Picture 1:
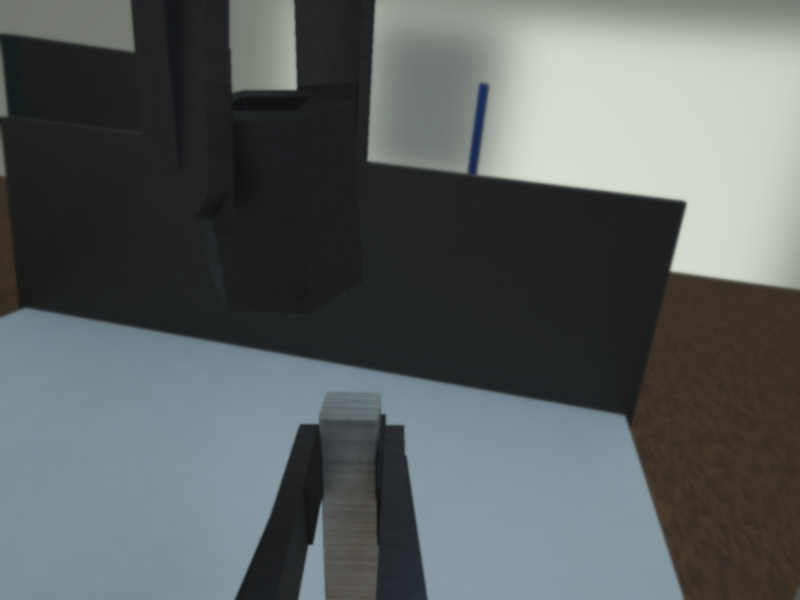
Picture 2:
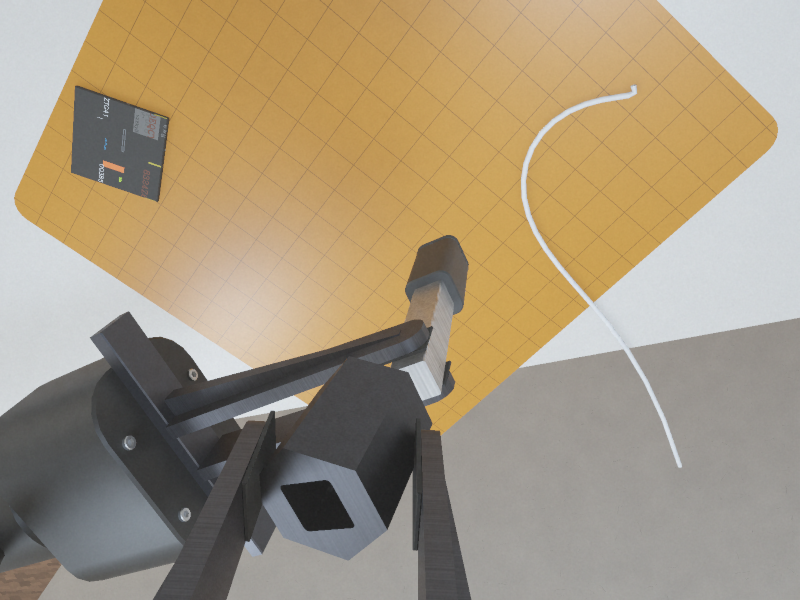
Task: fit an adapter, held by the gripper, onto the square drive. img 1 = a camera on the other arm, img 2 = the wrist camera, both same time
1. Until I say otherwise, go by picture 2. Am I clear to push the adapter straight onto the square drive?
Not yet. Tilt the adapter's tail end 8.7 degrees to the right and 5.9 degrees nearer to the camera, pivoting on its leading end. Turn it 2.5 degrees anticlockwise, as seen from its tail end. Shift the adapter 9.1 mm to the right and 8.8 mm further from the camera. Then slide it straight on.
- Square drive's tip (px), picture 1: (350, 405)
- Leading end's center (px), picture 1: (286, 281)
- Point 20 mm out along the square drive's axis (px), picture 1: (349, 320)
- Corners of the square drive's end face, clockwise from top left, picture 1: (326, 391), (381, 392), (377, 420), (317, 419)
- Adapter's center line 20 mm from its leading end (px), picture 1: (276, 187)
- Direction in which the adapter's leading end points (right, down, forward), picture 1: [0.01, 0.88, 0.48]
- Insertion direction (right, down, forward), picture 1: [-0.01, 0.95, 0.31]
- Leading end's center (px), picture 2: (374, 405)
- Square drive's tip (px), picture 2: (414, 383)
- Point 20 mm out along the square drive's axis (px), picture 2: (405, 422)
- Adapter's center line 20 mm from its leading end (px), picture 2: (345, 457)
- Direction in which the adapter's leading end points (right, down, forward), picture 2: [0.31, -0.45, 0.84]
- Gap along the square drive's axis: 28.8 mm
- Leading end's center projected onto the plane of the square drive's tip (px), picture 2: (392, 351)
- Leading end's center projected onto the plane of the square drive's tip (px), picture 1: (292, 407)
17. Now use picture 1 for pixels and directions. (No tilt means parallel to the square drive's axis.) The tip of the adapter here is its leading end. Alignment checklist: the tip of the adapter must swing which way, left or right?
left
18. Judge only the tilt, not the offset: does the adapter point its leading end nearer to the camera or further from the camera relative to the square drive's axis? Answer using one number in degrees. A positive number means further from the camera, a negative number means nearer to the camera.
10.2
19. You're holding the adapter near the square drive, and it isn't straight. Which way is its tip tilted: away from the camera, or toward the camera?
away
